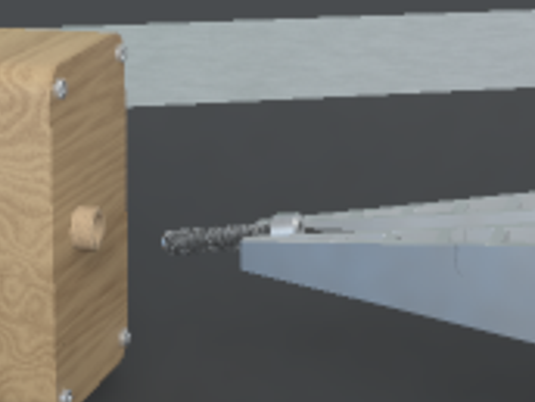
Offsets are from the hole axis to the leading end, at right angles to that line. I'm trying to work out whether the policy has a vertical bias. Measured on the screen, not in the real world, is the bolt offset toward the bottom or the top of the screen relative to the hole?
Bottom
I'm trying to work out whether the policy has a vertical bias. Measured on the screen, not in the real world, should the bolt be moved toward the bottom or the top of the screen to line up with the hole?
Top
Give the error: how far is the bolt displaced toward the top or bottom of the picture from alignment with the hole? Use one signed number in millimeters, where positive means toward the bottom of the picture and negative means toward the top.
+2 mm
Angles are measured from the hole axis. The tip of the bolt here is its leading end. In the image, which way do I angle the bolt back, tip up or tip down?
Tip up
